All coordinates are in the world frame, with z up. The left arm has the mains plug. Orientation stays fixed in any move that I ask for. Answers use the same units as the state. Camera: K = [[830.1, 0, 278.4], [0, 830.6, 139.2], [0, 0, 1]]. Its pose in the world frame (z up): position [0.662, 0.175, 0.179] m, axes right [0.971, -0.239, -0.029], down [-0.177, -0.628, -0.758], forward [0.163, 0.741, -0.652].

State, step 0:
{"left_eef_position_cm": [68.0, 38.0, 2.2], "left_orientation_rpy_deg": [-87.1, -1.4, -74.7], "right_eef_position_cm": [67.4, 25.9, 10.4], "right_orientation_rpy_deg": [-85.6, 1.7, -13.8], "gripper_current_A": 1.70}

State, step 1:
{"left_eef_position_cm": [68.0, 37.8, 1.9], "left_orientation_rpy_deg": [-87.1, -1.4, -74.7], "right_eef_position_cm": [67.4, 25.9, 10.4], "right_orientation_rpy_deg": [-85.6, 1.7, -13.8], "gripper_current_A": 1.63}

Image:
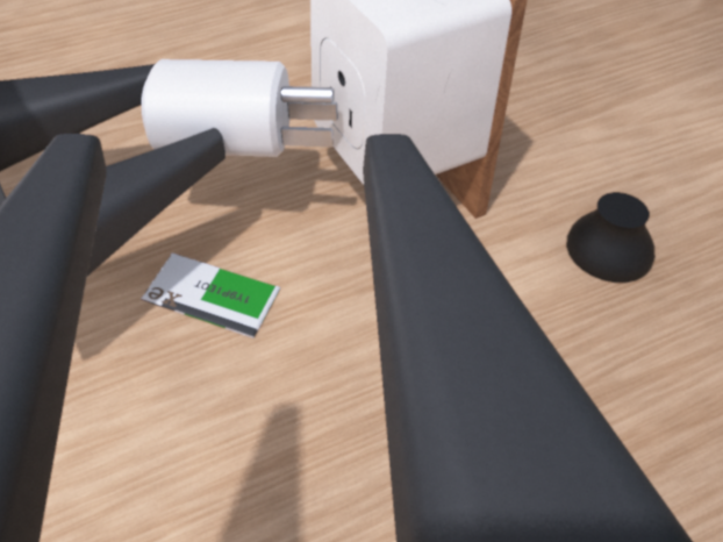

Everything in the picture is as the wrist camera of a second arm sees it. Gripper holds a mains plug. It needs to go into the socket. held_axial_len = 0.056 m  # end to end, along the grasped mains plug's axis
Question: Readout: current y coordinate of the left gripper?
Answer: 37.8 cm
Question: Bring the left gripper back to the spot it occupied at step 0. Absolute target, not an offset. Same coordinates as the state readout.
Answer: [68.0, 38.0, 2.2]
